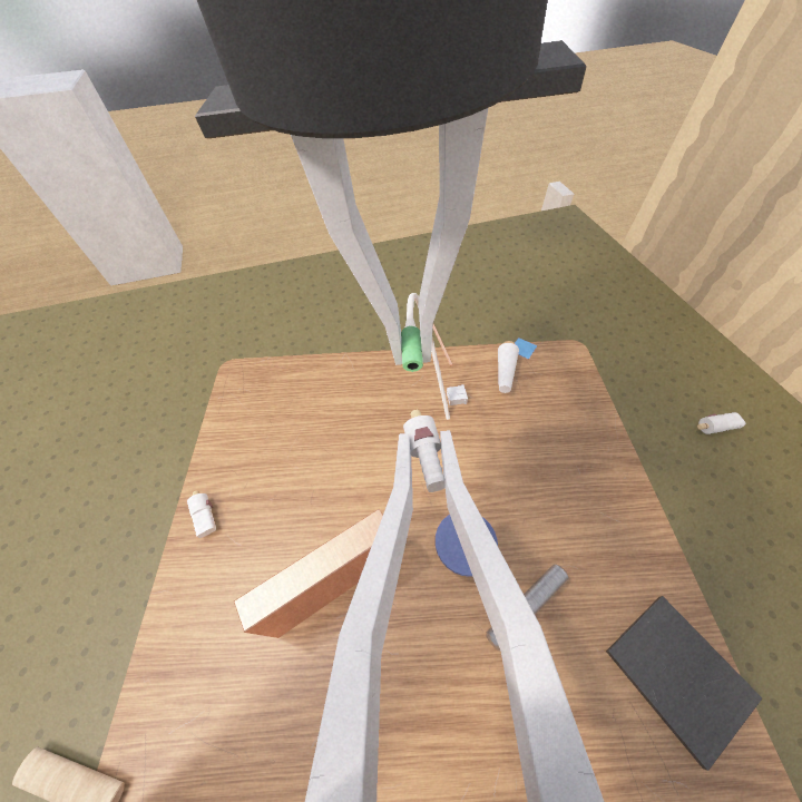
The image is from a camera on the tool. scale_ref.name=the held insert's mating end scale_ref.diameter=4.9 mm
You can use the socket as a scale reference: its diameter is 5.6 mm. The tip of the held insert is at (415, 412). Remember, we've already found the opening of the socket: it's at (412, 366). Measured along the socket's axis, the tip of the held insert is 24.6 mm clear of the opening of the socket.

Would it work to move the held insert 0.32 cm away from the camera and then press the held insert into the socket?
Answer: No. That move goes the wrong way. Swing the held insert's tail end 11.0° left, pivoting on its tip. Shift the held insert 0.32 cm toward the camera. Then push it straight in.

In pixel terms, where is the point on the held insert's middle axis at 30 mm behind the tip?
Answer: (432, 470)

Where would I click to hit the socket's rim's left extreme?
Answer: (407, 366)

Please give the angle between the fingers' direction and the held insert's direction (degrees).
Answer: 23.0°

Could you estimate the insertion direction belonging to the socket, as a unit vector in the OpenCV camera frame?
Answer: [-0.03, -0.85, 0.52]

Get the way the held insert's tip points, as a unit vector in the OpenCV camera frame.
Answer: [-0.22, -0.83, 0.51]

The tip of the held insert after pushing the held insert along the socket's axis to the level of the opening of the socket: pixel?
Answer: (412, 369)

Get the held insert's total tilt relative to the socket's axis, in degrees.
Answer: 11.0°
